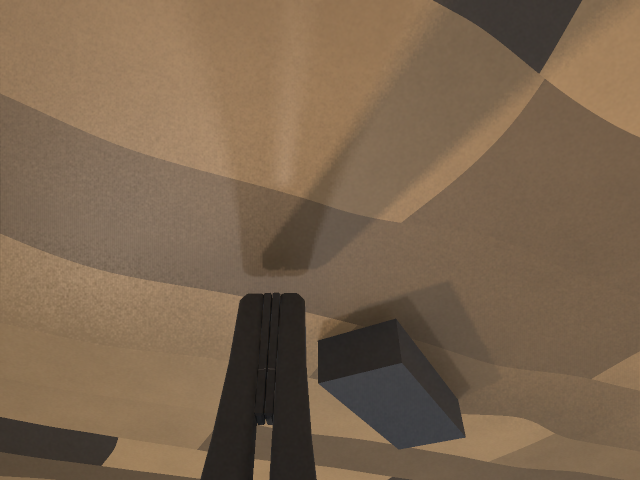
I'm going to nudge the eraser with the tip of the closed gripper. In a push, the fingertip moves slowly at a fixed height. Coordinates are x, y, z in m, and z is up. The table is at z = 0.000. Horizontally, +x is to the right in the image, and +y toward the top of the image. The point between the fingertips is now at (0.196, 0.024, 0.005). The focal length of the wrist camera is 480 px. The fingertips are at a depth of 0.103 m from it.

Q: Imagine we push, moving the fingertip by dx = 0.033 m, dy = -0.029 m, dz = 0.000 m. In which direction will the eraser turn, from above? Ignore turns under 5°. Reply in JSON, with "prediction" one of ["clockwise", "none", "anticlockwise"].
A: {"prediction": "clockwise"}
